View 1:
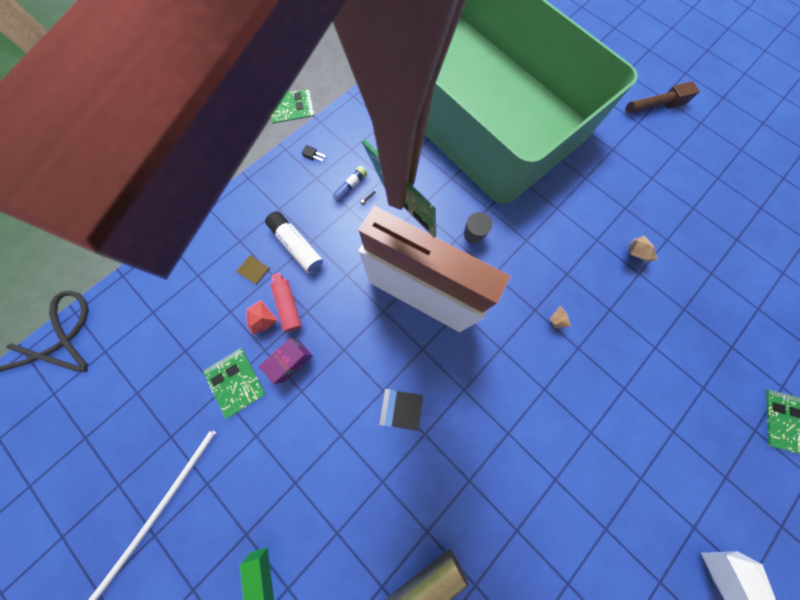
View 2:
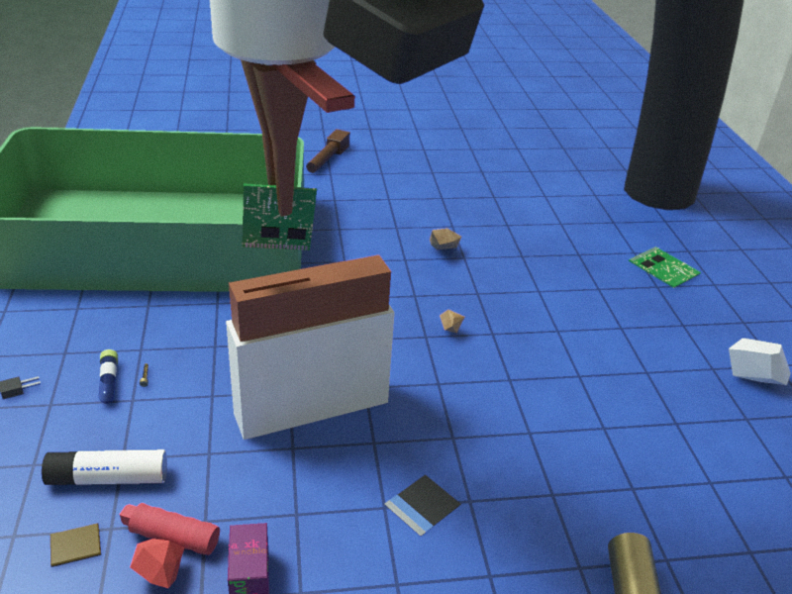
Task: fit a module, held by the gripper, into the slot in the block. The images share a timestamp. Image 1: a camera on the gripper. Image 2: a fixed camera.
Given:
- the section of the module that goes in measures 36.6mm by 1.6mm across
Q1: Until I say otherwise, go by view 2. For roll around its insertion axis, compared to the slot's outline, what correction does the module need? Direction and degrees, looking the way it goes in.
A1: Counterclockwise 17°

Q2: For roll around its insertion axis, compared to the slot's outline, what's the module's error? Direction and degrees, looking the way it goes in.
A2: Clockwise 17°

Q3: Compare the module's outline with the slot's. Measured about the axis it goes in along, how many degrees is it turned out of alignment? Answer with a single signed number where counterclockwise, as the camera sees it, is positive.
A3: -17 degrees

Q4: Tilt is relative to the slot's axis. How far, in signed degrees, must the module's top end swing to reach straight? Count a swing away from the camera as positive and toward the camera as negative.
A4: +16°

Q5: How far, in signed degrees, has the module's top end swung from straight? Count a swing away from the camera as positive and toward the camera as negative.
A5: -16°

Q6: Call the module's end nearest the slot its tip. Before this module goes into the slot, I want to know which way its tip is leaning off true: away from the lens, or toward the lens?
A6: Away from the lens

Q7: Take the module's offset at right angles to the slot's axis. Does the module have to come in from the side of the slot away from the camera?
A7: Yes

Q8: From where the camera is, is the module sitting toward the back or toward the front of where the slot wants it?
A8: back

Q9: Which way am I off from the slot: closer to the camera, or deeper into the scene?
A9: Deeper into the scene.

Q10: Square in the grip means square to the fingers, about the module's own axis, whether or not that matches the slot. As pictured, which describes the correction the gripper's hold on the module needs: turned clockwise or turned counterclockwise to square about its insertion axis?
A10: It needs to be turned counterclockwise.

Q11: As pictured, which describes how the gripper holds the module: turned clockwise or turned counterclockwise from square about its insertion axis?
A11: It's held turned clockwise from square.

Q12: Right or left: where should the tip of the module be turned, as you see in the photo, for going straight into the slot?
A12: right
